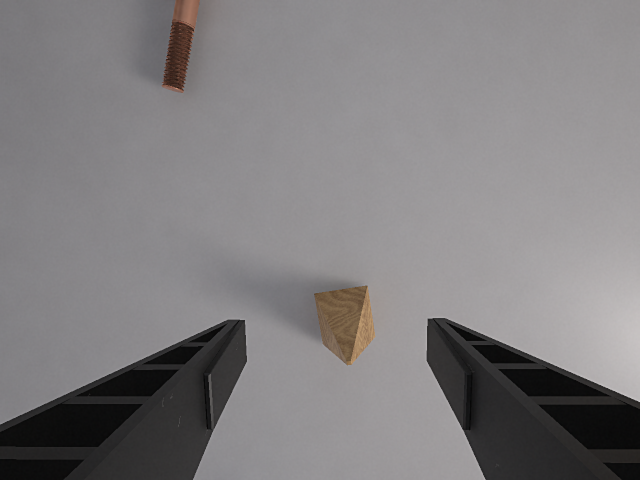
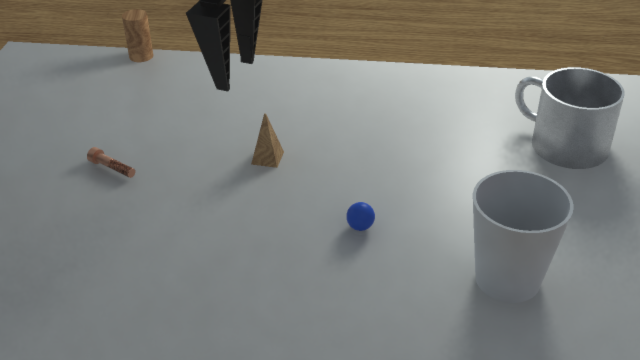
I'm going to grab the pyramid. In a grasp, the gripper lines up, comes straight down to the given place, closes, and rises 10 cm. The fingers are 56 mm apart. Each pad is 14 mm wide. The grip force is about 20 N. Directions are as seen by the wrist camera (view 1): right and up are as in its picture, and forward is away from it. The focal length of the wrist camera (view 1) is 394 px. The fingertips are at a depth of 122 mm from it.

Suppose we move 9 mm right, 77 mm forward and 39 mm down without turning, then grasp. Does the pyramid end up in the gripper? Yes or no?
No
